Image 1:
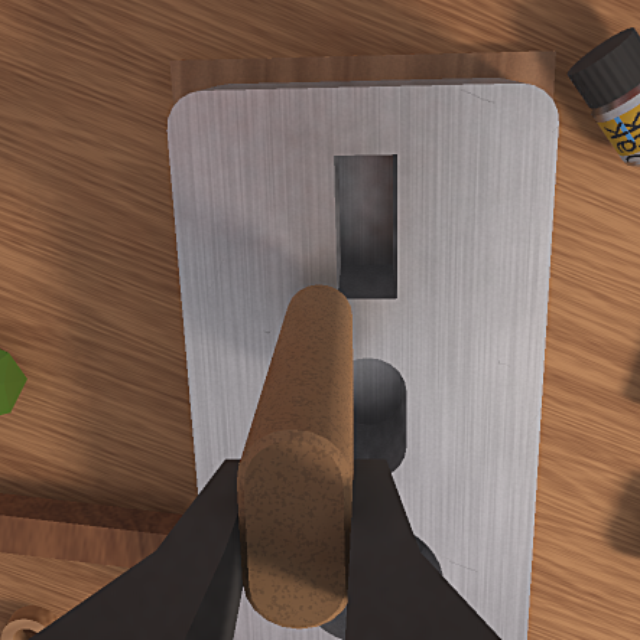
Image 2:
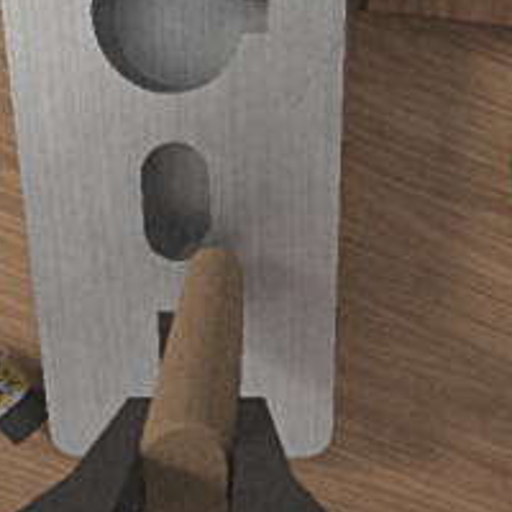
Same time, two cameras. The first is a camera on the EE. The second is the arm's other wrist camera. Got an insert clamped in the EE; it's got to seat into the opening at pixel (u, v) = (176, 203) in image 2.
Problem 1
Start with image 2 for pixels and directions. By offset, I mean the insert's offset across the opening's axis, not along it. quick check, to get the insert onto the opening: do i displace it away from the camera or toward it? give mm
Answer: toward the camera, 23.2 mm
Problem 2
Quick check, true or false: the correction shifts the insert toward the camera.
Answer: True
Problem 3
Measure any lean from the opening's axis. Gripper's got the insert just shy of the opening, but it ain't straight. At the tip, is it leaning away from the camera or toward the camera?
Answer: Toward
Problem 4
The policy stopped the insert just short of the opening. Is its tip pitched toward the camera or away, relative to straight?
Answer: Its tip is pitched toward the camera.
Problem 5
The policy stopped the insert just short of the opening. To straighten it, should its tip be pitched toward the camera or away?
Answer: Its tip should be pitched away from the camera.
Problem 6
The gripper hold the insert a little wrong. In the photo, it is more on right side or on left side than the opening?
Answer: Right side
